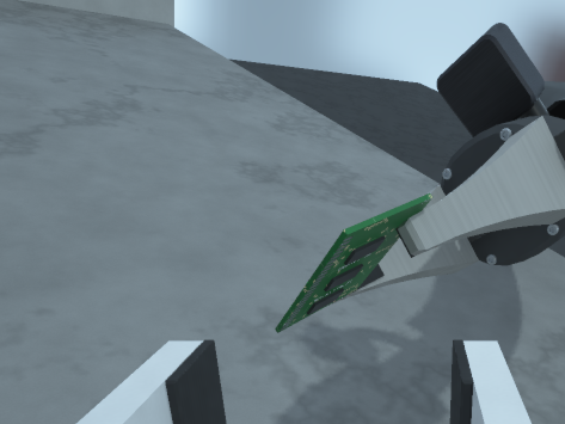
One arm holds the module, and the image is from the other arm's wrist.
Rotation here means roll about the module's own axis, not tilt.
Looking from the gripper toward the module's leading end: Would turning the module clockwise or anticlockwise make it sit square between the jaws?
Anticlockwise
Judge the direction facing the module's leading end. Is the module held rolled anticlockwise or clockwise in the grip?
Anticlockwise
